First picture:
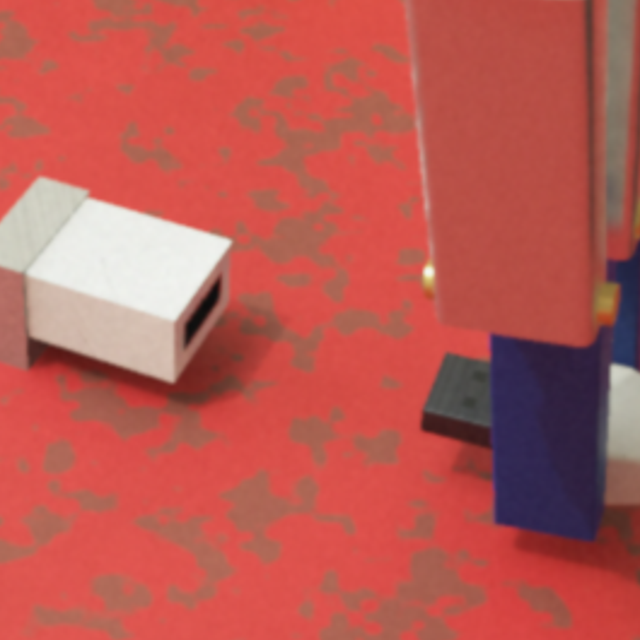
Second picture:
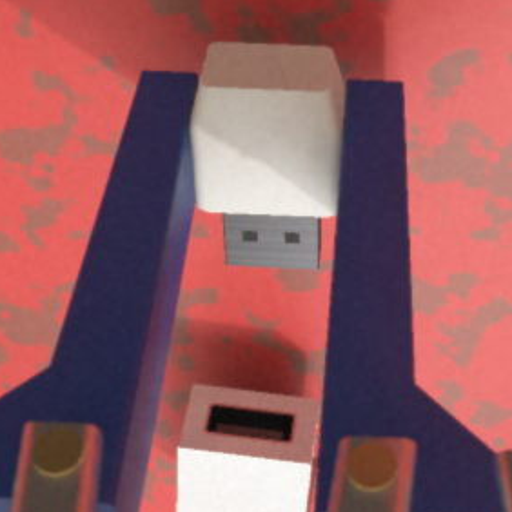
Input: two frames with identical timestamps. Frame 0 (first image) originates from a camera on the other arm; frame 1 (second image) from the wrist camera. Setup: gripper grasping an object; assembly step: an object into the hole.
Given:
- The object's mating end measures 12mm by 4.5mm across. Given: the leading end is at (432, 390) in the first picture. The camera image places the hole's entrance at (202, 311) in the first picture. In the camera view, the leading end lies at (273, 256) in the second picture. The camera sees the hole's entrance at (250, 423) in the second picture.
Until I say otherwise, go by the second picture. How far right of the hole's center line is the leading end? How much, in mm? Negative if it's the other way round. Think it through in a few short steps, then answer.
Leading end at (273, 256), hole at (250, 423)
Gap along the axis ≈ 35.0 mm
Pushed straight in, it lands at (260, 424)
Its miss has a component of 10.2 px right
Scale that way ≈ 6.85 px/mm
Offset = 10.2 / 6.85 = 1.5 mm
Answer: 1.5
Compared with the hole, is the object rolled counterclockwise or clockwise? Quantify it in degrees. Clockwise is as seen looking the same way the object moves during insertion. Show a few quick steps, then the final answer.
Across its leading end, its midline runs from (227, 254) to (320, 258)
Matched to the hole, that would run from (227, 252) to (320, 259)
So it's rolled about 3° counterclockwise
Answer: 3° counterclockwise
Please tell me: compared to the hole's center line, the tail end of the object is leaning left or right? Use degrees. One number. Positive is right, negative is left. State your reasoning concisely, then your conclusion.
Leading end at (273, 256)
30 mm back along its center line: (268, 70)
If it were straight, that would be at (288, 71)
The difference has a component of 20.2 px left
At about 8.78 px/mm, that's 20.2 / 8.78 = 2.3 mm
Its tail end leans asin(2.3 / 30) = 4° that way, so its leading end points right
Answer: -4
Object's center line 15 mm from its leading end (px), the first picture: (540, 417)
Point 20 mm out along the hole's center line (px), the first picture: (333, 352)
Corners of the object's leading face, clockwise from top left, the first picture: (445, 350), (442, 373), (419, 432), (421, 408)
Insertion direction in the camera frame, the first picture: [-0.91, -0.30, 0.29]
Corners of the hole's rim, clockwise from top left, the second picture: (211, 404), (294, 415), (290, 442), (205, 431)
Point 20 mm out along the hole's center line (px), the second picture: (257, 332)
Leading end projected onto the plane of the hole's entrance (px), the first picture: (198, 317)
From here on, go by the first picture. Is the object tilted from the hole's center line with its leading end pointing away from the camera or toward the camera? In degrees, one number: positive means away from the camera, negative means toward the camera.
-3
